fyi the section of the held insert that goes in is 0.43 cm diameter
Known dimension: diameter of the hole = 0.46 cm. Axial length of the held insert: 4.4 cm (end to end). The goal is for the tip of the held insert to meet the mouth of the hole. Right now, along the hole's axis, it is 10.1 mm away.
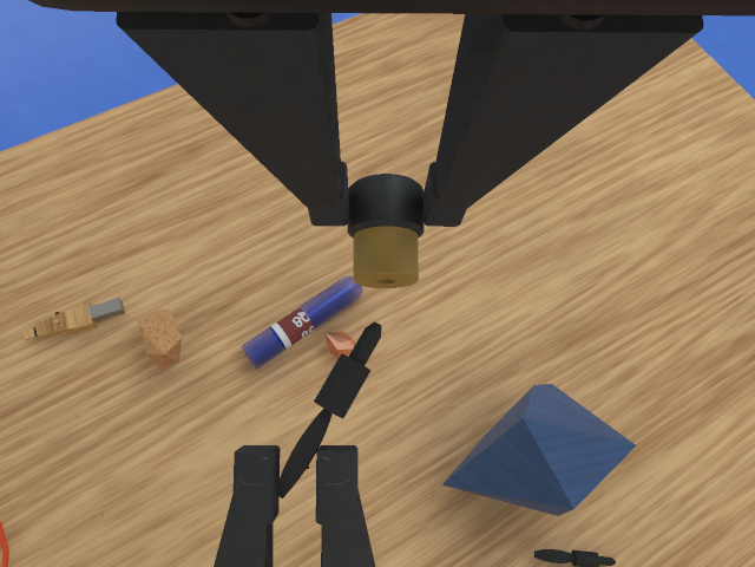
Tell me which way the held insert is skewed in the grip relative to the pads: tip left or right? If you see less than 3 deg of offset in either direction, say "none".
Right

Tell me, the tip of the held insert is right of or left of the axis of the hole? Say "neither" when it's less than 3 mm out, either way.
neither

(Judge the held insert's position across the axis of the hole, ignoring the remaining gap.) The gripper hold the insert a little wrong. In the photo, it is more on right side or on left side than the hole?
Left side

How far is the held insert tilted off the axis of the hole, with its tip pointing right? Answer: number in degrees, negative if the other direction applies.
30
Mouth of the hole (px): (386, 281)
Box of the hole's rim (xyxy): [376, 279, 395, 283]
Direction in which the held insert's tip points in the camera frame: [0.50, -0.85, 0.17]
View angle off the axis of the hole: 77 deg
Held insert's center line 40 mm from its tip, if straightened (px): (378, 503)
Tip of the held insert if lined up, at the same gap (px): (386, 323)
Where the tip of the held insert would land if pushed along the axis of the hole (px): (377, 281)
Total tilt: 30 deg
